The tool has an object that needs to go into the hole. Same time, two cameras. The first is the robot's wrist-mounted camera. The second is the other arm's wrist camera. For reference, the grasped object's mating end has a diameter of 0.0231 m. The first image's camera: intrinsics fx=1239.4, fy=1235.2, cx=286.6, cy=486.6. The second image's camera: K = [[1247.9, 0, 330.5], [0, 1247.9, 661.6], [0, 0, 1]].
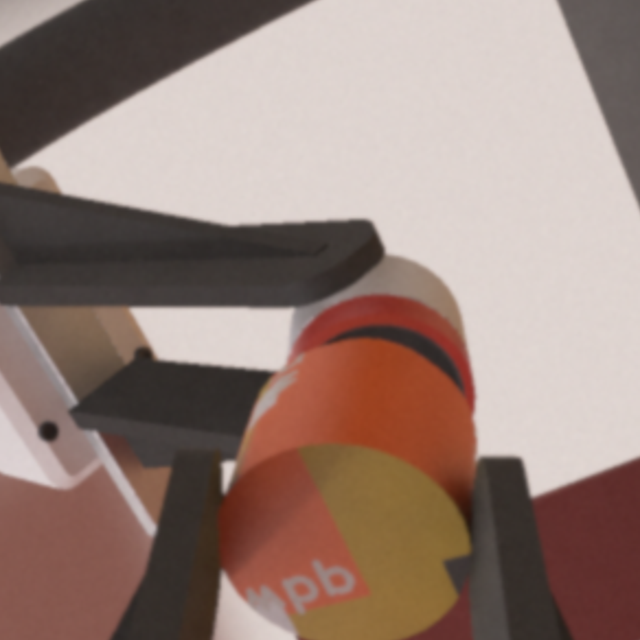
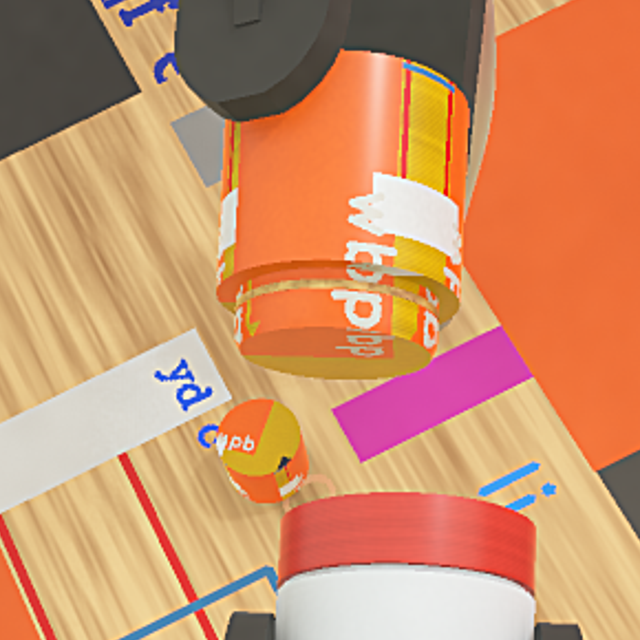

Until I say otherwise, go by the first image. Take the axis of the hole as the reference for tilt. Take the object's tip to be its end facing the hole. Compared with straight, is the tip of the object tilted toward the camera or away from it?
The tip is tilted 3° toward the camera.
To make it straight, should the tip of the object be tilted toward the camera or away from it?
The tip should be tilted 3° away from the camera.
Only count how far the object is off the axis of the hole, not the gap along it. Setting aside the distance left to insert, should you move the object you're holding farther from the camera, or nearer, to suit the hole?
Farther
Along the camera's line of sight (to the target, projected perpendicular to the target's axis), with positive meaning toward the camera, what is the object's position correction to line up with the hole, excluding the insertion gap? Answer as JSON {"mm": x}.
{"mm": -9.1}
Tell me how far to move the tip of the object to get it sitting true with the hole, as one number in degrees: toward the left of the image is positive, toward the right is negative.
7°
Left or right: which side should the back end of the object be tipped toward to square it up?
Right
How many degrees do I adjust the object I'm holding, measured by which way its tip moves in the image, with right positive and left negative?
-7°
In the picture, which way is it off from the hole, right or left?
left
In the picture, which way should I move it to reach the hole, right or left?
right
